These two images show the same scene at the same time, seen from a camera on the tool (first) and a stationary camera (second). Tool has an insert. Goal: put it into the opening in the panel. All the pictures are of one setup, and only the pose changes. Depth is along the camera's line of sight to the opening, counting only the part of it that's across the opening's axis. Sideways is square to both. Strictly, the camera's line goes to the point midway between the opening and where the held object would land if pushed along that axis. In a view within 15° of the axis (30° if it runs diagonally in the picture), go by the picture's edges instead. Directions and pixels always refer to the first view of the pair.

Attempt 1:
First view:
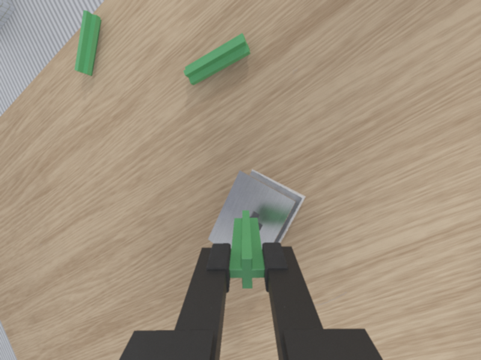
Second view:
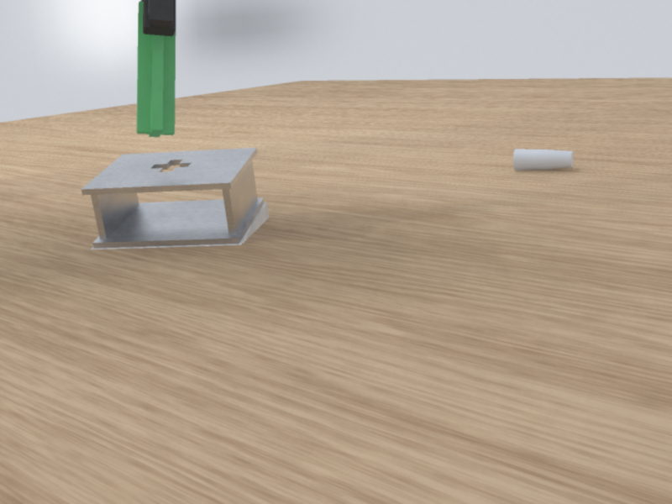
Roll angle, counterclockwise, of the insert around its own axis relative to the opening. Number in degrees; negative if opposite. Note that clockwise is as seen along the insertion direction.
25
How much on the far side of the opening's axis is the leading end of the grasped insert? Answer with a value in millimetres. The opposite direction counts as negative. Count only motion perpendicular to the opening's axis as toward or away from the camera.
-3.4
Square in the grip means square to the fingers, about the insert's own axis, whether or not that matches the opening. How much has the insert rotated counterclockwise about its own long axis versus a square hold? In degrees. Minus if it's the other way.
0
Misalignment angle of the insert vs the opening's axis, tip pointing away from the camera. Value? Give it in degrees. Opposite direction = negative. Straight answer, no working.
16

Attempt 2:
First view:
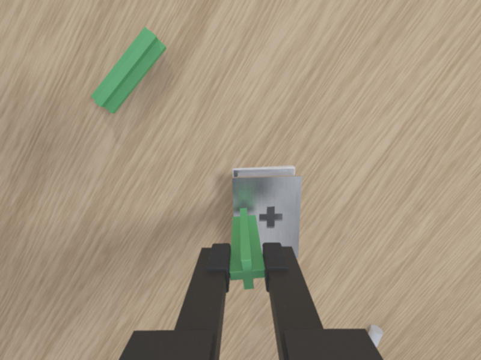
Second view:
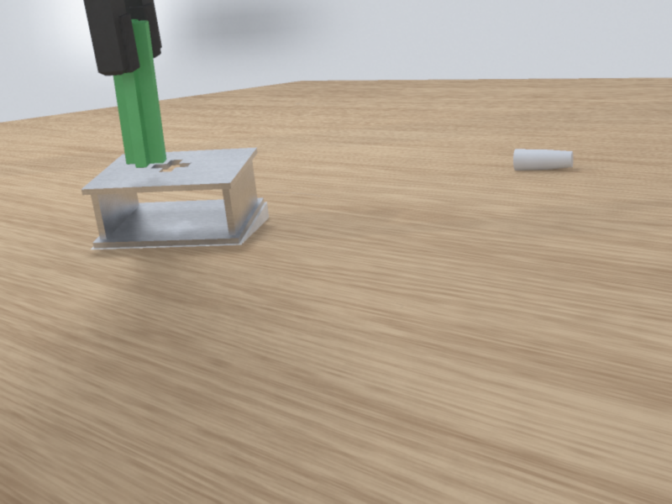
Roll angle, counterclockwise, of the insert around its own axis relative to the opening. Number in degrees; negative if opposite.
4
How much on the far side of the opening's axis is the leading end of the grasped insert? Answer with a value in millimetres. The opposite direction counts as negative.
-5.5
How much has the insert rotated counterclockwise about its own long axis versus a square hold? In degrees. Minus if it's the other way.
4
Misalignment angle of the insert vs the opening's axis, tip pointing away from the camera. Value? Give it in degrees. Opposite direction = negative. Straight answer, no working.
-2

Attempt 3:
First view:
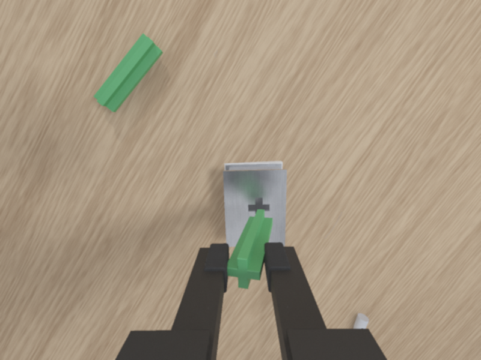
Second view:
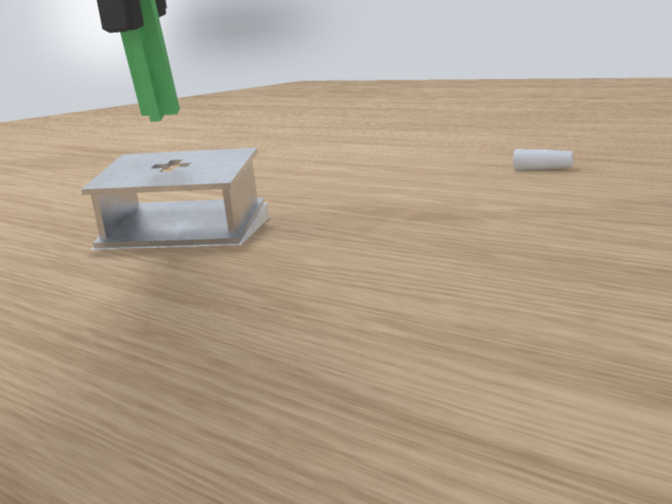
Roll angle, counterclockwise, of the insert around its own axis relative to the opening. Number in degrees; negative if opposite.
0
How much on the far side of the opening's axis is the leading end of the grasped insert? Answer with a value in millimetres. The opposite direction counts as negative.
-0.4
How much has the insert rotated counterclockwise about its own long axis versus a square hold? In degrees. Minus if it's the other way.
0
